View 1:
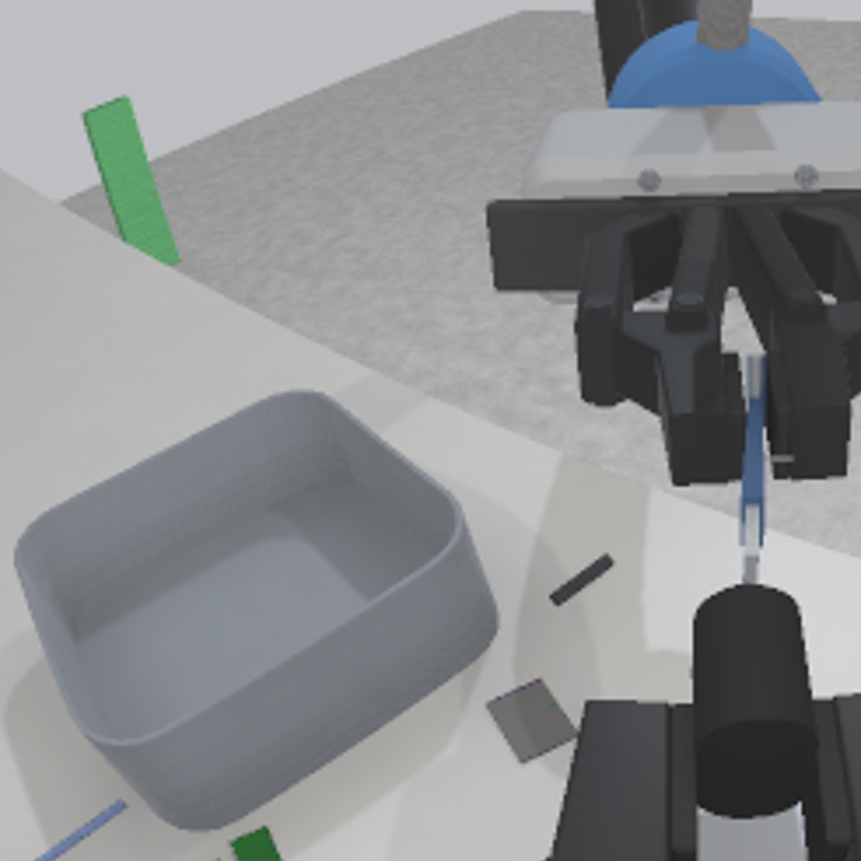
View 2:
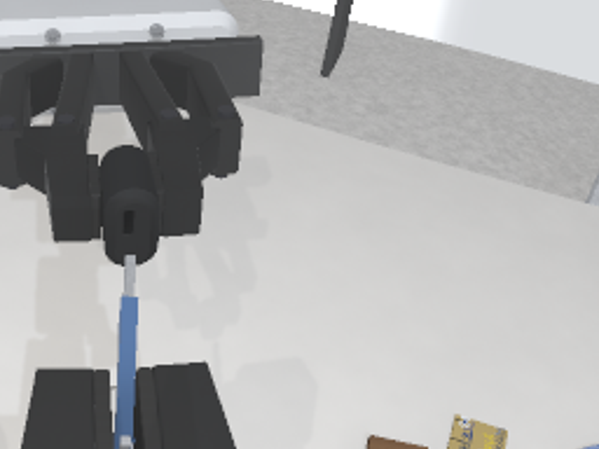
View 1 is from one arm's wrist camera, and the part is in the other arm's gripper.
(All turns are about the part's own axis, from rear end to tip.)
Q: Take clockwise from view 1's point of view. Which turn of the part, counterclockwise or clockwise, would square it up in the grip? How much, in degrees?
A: 0°
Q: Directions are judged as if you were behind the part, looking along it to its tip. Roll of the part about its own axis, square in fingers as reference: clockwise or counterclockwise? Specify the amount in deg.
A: 0°
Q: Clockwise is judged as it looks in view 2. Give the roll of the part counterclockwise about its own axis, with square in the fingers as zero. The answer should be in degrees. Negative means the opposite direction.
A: 0
